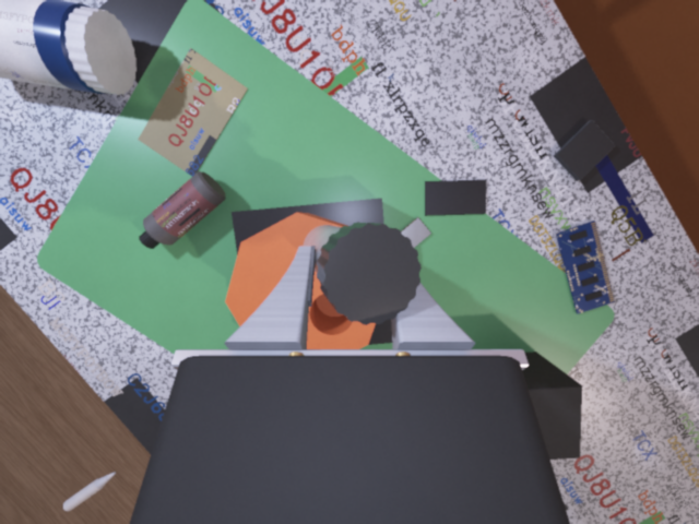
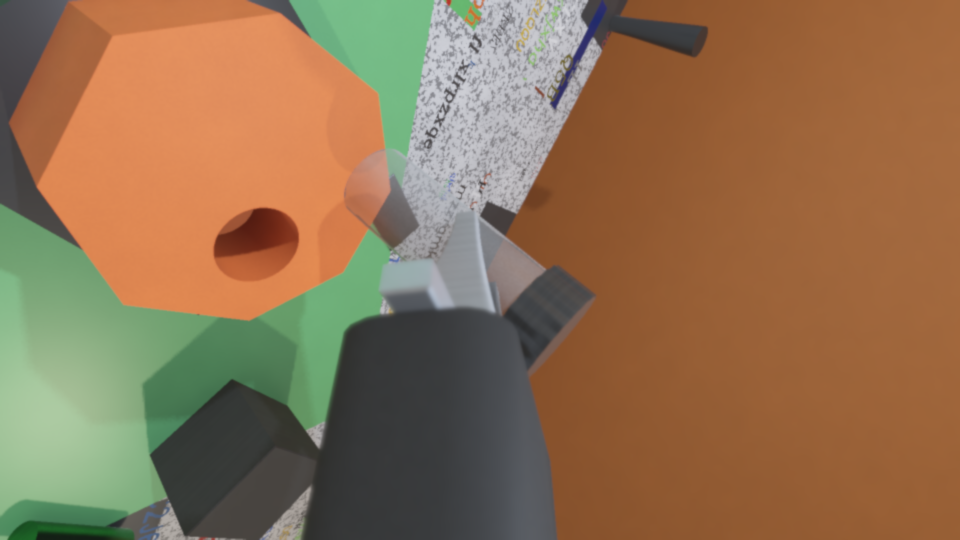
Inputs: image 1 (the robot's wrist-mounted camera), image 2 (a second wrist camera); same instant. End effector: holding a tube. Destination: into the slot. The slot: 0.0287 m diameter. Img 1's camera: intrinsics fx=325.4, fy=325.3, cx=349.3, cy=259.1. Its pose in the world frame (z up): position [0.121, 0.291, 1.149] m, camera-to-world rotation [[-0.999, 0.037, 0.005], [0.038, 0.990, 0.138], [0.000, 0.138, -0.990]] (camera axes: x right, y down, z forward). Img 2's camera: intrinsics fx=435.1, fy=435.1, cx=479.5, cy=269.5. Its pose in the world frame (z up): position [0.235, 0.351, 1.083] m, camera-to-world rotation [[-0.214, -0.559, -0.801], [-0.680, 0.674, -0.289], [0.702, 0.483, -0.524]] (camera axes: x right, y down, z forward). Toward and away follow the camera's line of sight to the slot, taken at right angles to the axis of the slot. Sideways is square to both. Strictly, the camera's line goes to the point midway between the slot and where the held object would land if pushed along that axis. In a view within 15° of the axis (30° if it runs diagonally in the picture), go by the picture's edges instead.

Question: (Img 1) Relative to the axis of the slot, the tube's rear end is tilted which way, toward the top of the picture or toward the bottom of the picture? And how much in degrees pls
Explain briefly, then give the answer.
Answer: Tip at x=326, y=248
50 mm back along its center line: x=347, y=260
If it were straight, that would be at x=318, y=260
The difference has a component of 0.5 px toward the bottom of the picture
At about 2.27 px/mm, that's 0.5 / 2.27 = 0.2 mm
Its rear end leans asin(0.2 / 50) = 0° that way
Answer: 0°
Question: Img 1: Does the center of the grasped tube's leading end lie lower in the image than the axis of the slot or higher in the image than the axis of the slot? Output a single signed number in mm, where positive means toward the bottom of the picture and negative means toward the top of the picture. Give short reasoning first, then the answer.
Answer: Tip at x=326, y=248, slot at x=332, y=313
Gap along the axis ≈ 13.1 mm
Pushed straight in, it lands at x=327, y=246
Its miss has a component of 67.3 px toward the top of the picture
Scale that way ≈ 1.55 px/mm
Offset = 67.3 / 1.55 = 43.4 mm
Answer: -43.4
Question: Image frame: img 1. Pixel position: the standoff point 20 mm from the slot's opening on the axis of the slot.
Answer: x=330, y=324
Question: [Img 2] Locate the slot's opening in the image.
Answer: x=259, y=245
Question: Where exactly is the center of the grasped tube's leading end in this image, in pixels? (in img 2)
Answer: x=374, y=181
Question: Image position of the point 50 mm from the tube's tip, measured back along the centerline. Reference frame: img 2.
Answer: x=474, y=267
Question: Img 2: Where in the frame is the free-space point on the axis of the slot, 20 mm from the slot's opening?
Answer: x=286, y=273
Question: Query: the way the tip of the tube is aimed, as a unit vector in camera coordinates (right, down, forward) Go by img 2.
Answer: [-0.72, -0.62, 0.31]
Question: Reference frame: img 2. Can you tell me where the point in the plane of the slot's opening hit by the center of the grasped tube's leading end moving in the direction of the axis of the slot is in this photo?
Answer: x=354, y=168
